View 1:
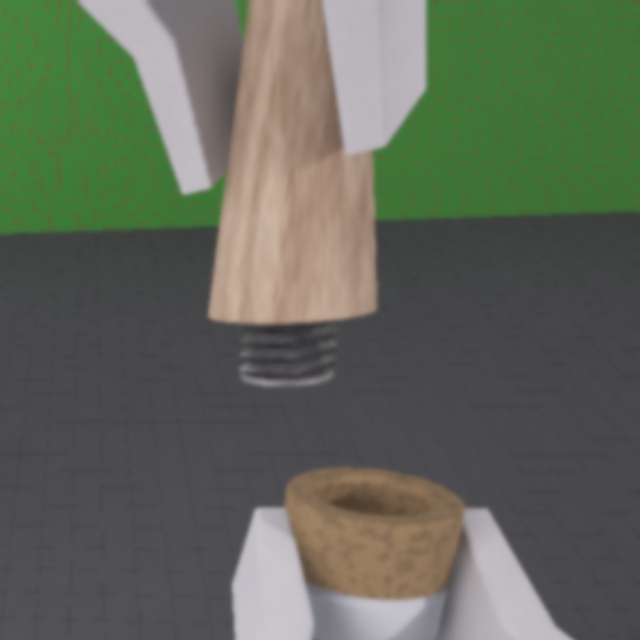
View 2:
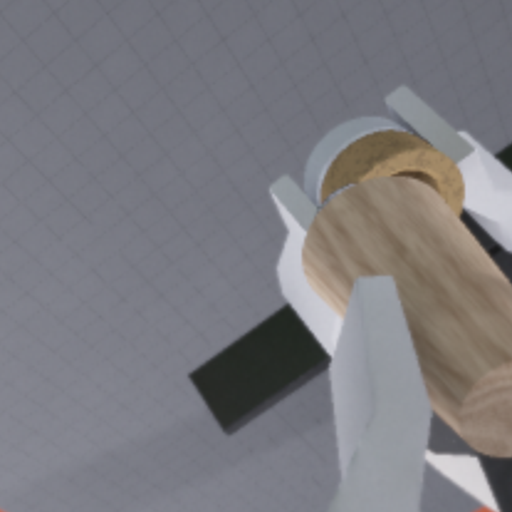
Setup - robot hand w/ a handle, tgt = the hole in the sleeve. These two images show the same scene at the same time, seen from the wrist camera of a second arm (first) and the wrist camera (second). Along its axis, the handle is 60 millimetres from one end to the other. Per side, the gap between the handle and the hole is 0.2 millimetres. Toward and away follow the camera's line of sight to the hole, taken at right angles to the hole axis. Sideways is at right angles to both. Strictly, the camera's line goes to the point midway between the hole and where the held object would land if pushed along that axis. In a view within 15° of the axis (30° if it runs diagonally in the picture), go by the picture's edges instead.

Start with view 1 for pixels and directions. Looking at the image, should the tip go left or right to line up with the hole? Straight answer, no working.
Right

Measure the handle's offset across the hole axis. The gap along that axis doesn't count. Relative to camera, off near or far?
Far

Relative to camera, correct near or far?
Near

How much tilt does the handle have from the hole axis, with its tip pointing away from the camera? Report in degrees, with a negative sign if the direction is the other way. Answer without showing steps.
-1
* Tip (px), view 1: (285, 378)
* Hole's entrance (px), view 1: (372, 493)
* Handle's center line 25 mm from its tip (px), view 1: (293, 229)
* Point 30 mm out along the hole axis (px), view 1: (404, 306)
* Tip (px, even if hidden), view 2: (352, 219)
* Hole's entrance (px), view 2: (404, 208)
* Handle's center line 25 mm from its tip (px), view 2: (408, 281)
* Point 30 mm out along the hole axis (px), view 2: (484, 273)
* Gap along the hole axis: 0.016 m
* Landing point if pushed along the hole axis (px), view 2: (320, 189)
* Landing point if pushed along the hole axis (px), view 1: (275, 461)
